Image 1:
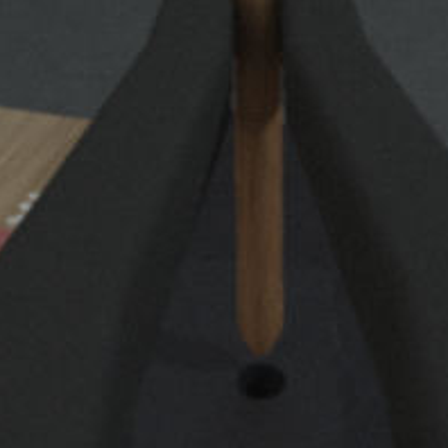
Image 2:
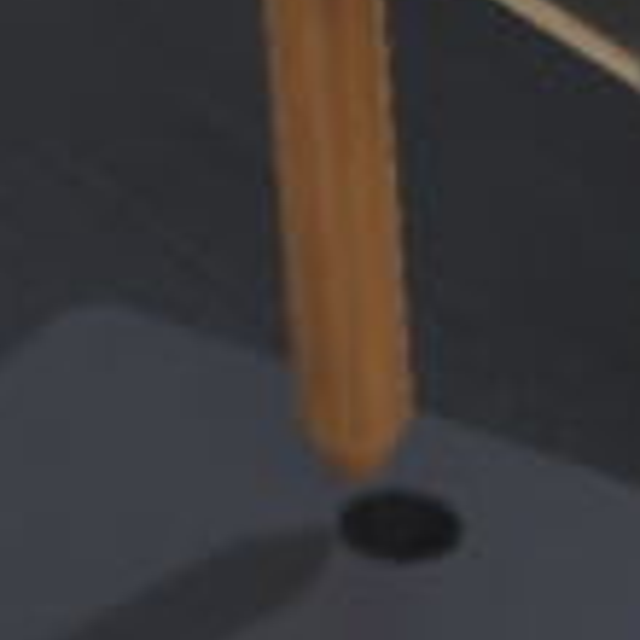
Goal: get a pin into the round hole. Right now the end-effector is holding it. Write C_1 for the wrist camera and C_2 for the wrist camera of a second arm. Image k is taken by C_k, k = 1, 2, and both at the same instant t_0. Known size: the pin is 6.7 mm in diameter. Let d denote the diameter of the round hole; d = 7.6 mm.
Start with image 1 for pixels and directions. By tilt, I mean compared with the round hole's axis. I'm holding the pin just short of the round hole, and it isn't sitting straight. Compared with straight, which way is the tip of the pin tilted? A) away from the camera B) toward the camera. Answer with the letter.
B

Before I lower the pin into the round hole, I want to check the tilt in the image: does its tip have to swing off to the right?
No

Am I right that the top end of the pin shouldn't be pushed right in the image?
No

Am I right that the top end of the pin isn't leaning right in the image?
Yes

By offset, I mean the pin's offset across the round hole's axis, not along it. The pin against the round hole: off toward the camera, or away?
away
